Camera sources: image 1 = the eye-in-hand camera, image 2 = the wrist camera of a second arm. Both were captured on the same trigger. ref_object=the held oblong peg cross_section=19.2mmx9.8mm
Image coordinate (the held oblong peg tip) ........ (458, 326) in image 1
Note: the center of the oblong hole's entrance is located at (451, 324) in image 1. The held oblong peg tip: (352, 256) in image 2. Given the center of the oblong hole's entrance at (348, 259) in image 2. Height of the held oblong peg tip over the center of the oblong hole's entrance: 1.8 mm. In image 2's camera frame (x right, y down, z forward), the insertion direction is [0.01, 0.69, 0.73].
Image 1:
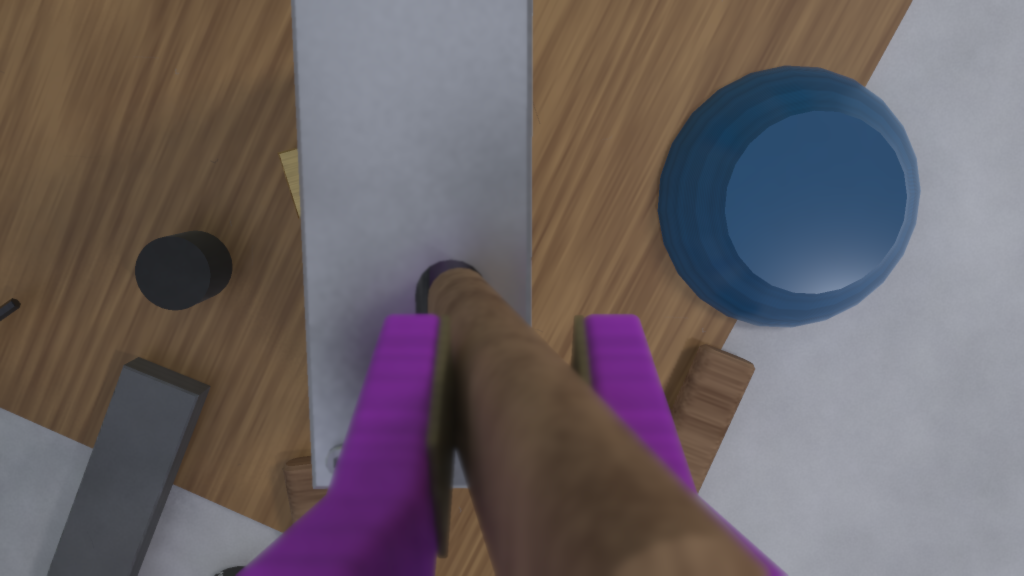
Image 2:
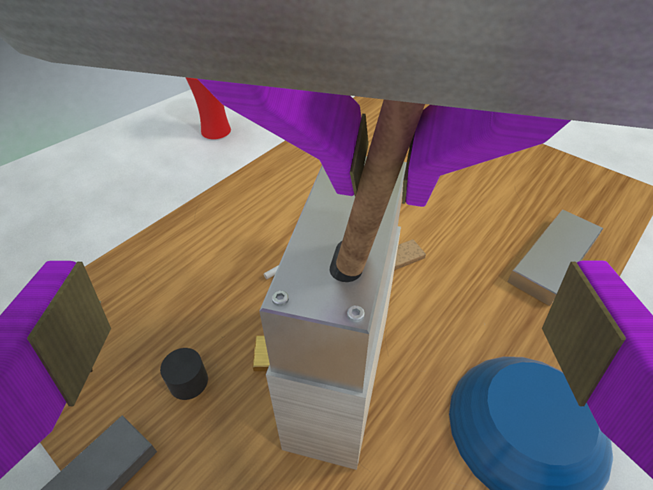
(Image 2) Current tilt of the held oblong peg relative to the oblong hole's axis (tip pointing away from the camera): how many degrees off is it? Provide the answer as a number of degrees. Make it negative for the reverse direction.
2
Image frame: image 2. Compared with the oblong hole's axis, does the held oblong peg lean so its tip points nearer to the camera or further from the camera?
Further
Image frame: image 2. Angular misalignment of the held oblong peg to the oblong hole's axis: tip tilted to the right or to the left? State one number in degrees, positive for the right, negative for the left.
-10
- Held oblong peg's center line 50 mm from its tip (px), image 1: (521, 439)
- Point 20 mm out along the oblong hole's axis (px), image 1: (442, 355)
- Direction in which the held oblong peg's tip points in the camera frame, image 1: [-0.19, -0.17, 0.97]
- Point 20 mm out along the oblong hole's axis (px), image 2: (350, 218)
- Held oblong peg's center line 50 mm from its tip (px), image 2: (390, 142)
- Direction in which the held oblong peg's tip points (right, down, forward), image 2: [-0.16, 0.64, 0.75]
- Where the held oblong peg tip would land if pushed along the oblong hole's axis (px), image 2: (352, 260)
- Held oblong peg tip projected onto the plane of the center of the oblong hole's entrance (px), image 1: (459, 324)
